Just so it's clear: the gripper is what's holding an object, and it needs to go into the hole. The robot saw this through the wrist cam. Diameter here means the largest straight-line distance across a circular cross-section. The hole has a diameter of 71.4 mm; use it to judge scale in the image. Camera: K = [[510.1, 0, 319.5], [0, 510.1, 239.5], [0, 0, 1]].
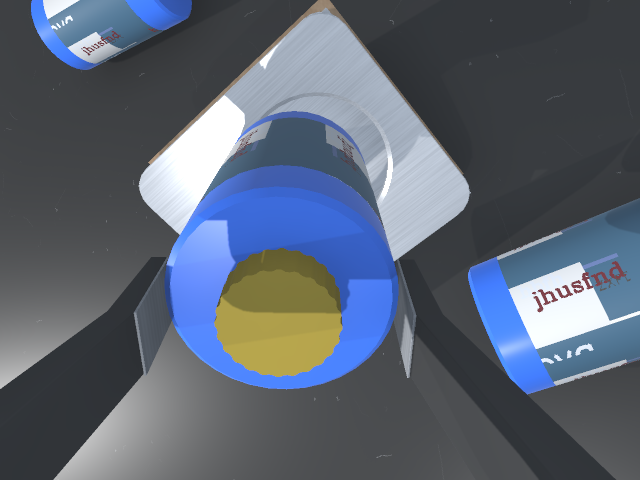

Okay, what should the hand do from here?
Shift the object 9.9 mm right. Then guide it straight in.
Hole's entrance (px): (317, 169)
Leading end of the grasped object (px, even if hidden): (296, 181)
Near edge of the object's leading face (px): (299, 115)
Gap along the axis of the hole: 20.4 mm
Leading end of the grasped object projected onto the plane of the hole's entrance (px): (297, 168)
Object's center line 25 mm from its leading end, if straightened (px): (293, 200)
